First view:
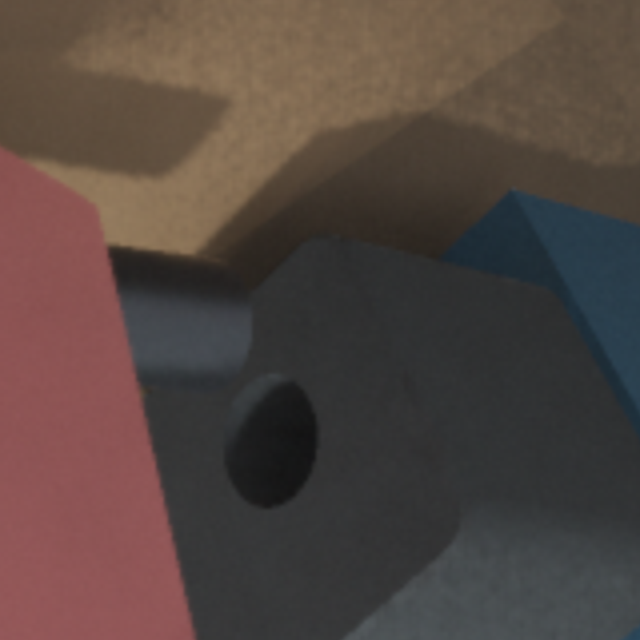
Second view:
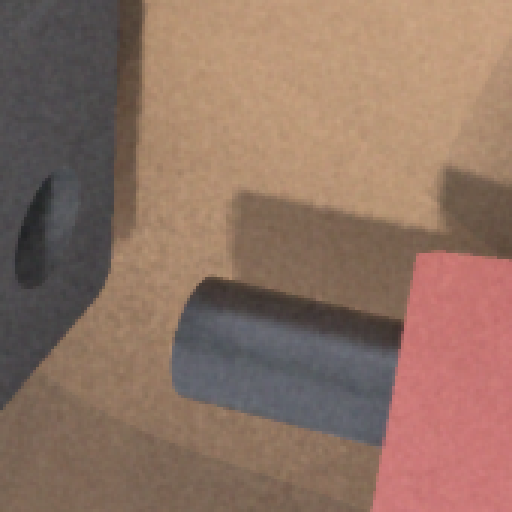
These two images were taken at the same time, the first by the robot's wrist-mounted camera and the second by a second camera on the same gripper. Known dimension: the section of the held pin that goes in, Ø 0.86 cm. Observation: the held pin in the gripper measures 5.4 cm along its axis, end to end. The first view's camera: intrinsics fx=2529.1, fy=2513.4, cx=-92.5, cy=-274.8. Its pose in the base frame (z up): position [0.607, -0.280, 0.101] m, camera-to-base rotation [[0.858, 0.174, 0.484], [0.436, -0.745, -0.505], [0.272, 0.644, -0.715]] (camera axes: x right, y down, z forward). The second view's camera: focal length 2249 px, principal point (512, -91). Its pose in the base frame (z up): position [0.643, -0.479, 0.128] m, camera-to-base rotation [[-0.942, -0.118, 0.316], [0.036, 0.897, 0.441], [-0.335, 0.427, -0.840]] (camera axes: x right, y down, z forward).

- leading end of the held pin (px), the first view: (208, 325)
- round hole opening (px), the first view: (269, 440)
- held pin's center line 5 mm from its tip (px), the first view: (148, 318)
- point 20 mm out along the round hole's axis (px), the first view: (47, 400)
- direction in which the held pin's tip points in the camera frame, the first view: [0.83, 0.21, 0.51]
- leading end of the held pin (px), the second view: (199, 336)
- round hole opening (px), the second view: (48, 227)
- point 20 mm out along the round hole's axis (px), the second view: (312, 313)
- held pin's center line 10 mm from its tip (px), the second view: (329, 368)
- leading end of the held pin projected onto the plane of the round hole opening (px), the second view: (63, 291)
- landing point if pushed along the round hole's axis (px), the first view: (323, 349)

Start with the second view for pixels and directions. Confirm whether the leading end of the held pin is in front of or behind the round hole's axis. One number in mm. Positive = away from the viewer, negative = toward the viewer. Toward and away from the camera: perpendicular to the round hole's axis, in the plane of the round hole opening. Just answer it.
6

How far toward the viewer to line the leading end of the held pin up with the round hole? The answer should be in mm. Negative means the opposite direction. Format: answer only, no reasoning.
6

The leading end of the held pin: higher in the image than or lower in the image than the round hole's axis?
lower

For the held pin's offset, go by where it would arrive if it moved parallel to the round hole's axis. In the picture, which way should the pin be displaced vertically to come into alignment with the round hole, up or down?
Up

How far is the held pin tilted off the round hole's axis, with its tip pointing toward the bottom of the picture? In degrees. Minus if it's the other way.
4

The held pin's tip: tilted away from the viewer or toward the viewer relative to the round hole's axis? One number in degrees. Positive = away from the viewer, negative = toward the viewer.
4
